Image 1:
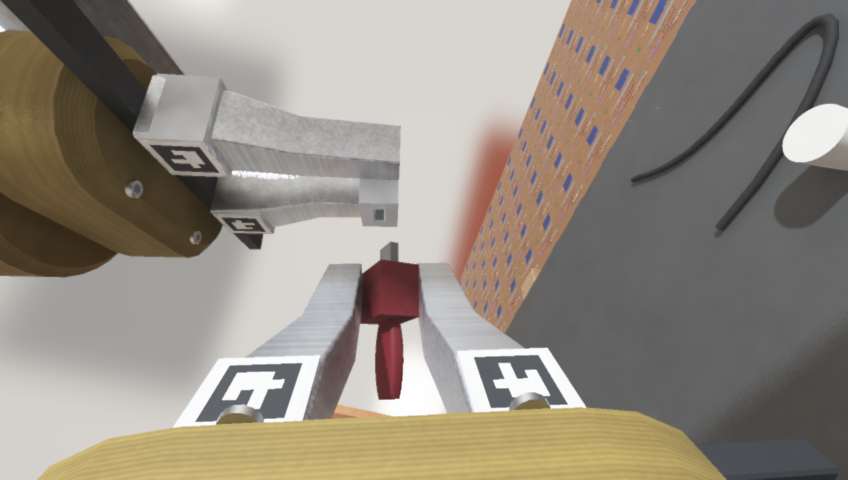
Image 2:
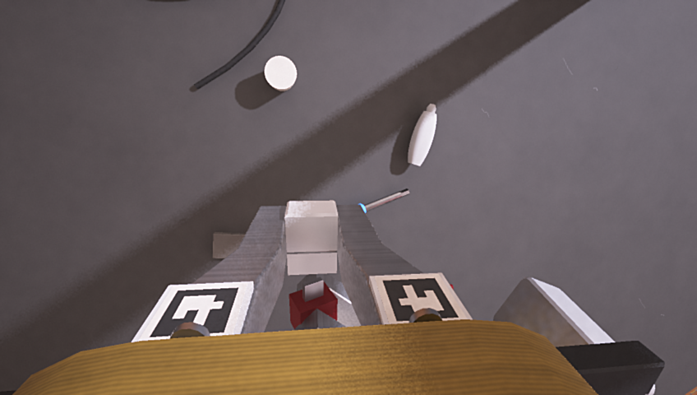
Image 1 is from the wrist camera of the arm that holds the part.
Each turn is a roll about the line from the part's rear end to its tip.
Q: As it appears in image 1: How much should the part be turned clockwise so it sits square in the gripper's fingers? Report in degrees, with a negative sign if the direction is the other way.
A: -24

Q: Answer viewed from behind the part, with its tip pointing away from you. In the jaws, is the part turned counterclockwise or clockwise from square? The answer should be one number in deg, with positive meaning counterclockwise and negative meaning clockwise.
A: -24

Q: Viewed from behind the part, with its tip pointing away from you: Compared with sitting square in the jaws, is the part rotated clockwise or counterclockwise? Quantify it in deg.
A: clockwise, 24°

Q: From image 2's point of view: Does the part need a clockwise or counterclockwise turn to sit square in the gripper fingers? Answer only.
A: clockwise
